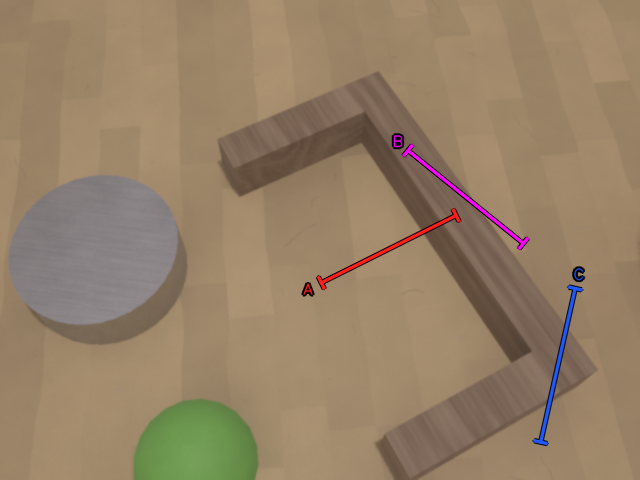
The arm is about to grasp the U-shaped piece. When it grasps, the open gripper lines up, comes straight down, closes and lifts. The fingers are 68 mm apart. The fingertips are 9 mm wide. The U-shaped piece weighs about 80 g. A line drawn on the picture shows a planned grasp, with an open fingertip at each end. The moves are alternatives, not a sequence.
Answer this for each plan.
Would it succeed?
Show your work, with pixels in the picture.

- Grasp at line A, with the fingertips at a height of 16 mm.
Open fingertips: [321, 282] and [456, 215]
Way in: a finger hits the U-shaped piece at [467, 211].
Answer: No

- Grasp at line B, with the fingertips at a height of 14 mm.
Open fingertips: [407, 150] and [523, 243]
Way in: a finger hits the U-shaped piece at [415, 130].
Answer: No
